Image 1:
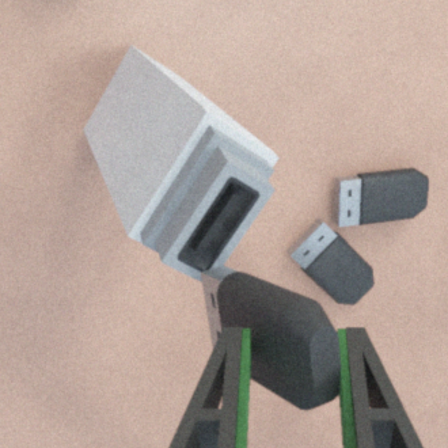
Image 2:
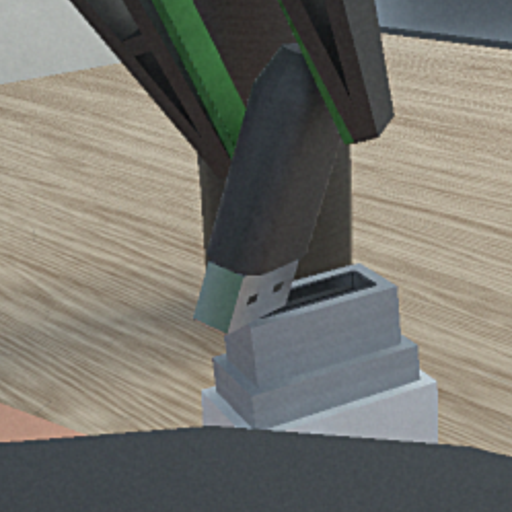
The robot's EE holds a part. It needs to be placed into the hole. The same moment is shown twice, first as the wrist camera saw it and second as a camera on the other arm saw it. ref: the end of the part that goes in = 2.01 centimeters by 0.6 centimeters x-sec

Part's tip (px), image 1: (218, 310)
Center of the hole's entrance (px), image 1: (218, 226)
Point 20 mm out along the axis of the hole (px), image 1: (238, 267)
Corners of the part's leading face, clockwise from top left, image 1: (199, 272), (223, 265), (235, 346), (213, 354)
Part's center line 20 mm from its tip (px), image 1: (263, 333)
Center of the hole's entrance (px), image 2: (308, 294)
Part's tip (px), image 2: (240, 312)
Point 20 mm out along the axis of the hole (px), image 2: (296, 180)
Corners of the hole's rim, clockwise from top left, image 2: (243, 303), (352, 272), (372, 284), (260, 316)
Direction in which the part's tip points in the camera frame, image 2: [-0.25, 0.92, 0.32]
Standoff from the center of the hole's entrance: 4.7 mm
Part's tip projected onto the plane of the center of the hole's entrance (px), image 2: (243, 340)
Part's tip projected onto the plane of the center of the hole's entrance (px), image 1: (214, 300)

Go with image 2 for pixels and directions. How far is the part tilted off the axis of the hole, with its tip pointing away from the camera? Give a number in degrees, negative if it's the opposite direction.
-2

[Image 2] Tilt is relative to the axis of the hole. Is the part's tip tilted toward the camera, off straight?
Yes.

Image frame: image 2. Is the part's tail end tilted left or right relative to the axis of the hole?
Right

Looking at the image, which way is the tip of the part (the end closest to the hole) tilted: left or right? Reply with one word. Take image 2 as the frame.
left

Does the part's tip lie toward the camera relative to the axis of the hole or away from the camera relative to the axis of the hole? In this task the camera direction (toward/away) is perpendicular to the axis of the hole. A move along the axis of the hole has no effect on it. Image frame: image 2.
Toward

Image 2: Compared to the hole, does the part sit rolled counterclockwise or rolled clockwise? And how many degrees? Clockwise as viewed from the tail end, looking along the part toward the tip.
38 degrees counterclockwise

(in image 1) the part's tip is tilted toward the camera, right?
no

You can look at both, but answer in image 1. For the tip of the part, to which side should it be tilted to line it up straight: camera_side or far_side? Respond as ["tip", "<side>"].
["tip", "camera_side"]
